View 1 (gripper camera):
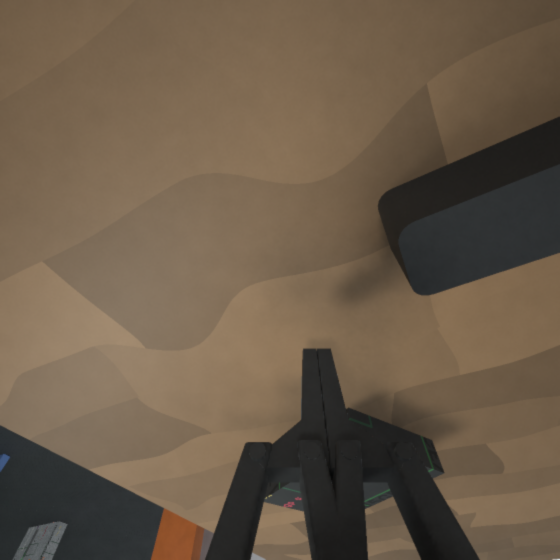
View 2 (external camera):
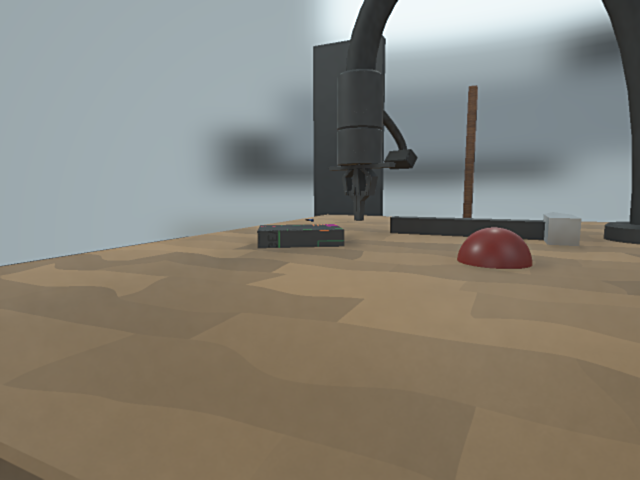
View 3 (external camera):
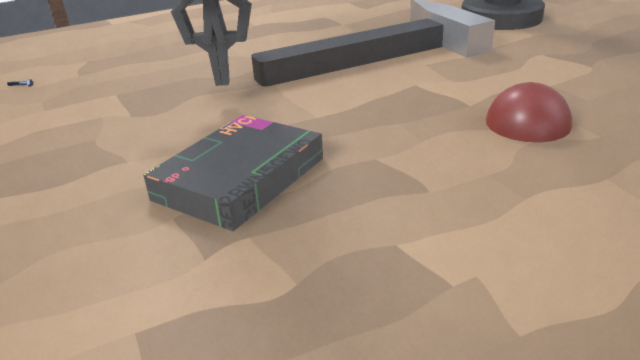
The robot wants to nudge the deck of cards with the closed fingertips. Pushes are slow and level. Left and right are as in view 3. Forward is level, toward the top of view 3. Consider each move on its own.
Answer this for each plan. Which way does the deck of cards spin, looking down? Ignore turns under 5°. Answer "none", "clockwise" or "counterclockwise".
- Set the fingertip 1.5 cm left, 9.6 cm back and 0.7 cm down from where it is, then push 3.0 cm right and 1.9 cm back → none
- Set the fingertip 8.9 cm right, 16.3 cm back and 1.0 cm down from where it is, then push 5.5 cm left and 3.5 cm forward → none
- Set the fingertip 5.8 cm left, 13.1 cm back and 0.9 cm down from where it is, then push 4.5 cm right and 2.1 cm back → counterclockwise
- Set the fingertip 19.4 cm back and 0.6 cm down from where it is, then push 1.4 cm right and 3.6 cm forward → none
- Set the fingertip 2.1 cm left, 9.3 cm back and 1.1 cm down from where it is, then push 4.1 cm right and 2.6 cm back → none
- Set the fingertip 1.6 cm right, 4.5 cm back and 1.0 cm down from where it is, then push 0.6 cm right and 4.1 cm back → clockwise
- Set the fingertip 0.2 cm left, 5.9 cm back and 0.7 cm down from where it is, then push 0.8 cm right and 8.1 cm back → counterclockwise
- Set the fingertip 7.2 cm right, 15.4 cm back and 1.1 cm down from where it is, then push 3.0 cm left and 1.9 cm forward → none
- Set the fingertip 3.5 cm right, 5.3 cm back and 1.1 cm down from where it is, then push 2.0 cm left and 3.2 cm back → counterclockwise
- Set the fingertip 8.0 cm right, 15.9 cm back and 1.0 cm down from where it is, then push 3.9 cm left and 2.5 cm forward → none
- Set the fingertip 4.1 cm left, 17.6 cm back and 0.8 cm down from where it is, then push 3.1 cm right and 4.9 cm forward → clockwise
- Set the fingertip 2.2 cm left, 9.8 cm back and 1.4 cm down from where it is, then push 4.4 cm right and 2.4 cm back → none
